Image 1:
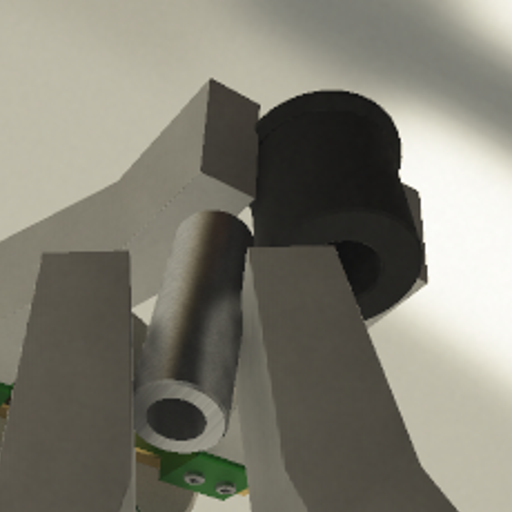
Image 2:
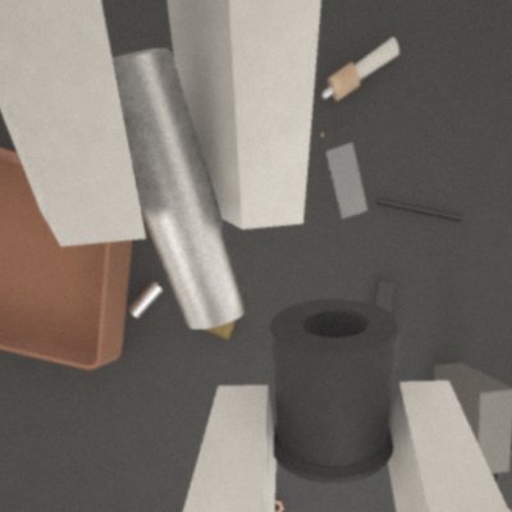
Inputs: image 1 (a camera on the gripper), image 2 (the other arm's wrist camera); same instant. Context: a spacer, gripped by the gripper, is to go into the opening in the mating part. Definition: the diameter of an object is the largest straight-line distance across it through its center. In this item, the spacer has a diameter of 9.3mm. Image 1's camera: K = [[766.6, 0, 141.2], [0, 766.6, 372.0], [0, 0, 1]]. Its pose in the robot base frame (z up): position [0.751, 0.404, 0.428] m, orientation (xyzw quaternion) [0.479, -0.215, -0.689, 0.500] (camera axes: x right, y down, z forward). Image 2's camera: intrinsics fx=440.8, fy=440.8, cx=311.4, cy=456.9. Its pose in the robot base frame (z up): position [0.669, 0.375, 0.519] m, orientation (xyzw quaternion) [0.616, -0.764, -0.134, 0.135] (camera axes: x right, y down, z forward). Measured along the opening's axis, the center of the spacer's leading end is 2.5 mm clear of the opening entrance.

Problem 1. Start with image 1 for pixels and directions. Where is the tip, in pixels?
(214, 245)

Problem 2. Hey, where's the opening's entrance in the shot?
(339, 274)

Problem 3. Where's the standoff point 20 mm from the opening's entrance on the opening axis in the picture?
(366, 403)

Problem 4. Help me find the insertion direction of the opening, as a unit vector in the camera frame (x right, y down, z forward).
[0.03, -0.76, 0.64]

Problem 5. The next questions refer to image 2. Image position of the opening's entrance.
(334, 322)

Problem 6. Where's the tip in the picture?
(218, 314)

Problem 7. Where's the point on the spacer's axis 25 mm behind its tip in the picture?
(139, 92)

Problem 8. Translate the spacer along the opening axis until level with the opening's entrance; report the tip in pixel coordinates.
(220, 330)

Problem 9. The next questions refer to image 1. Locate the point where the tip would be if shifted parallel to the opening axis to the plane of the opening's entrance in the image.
(213, 231)

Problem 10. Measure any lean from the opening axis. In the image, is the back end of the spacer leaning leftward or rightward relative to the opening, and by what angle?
Leftward, 8°

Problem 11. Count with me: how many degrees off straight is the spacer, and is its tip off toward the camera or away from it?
8 degrees, away from the camera.

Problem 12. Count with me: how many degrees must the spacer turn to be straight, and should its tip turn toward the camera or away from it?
8 degrees, toward the camera.

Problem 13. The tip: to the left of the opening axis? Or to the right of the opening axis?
Left

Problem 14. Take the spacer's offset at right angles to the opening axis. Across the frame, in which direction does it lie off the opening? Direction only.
left

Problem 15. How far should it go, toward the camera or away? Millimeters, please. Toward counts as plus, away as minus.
-9.7 mm

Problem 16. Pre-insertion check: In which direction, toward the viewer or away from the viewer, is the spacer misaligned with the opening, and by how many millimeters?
Toward the viewer, 9.7 mm
